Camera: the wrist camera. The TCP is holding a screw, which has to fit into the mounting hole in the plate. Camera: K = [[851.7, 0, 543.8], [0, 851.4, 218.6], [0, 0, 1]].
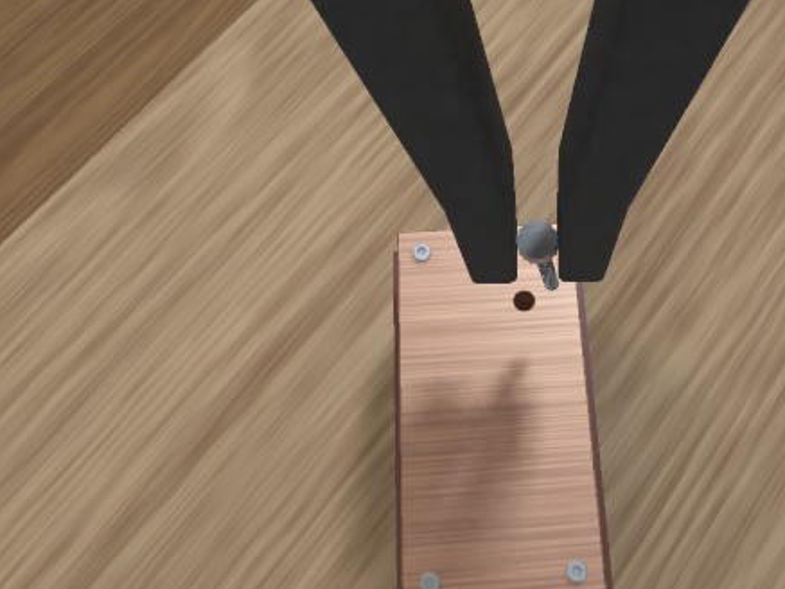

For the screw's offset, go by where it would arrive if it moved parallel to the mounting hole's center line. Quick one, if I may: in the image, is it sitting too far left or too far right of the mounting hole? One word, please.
right

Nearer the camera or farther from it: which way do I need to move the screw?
Farther from it.

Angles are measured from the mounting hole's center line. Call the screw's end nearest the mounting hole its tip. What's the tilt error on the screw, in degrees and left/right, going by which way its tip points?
9° right

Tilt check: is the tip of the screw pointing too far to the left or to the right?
right
